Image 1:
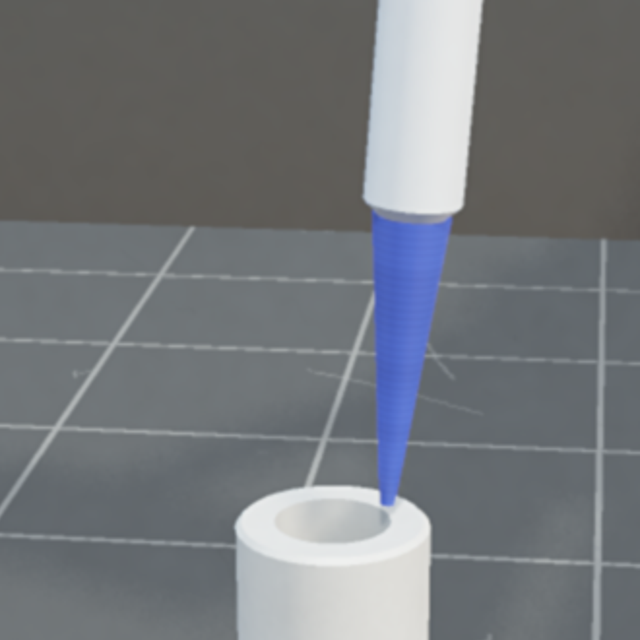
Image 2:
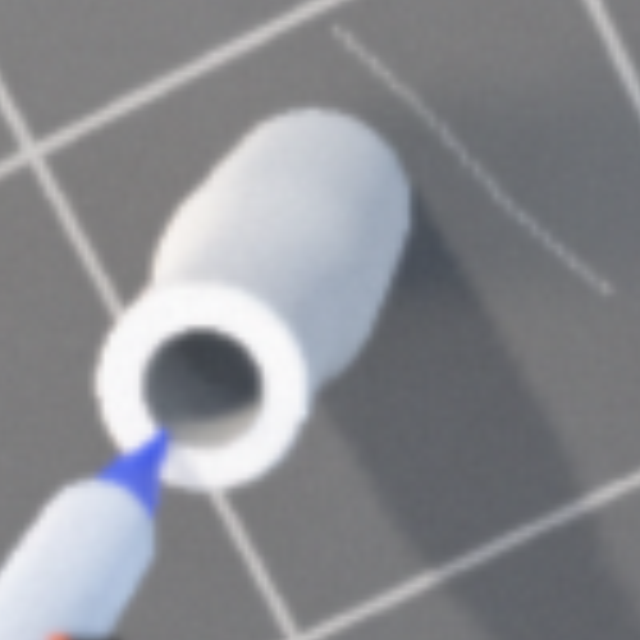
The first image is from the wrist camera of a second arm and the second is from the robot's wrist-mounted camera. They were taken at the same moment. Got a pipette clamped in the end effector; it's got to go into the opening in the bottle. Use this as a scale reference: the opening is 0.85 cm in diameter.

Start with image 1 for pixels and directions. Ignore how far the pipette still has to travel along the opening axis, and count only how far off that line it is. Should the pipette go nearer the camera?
Yes
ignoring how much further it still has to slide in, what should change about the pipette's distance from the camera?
make it closer
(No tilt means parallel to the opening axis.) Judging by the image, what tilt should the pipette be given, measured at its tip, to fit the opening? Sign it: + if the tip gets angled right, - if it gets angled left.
4°
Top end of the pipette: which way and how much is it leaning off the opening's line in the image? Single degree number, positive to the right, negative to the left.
4°
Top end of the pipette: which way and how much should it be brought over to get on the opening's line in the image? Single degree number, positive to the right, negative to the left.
-4°
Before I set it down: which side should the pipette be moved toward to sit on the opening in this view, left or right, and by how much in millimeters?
Left, 3.9 millimeters
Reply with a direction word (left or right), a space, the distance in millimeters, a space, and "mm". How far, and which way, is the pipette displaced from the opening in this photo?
right 3.9 mm
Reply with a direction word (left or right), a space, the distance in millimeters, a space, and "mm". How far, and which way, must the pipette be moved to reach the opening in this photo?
left 3.9 mm
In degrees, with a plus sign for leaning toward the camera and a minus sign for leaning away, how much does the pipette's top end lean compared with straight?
-2°
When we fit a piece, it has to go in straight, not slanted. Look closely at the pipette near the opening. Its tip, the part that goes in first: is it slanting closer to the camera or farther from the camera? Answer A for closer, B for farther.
A
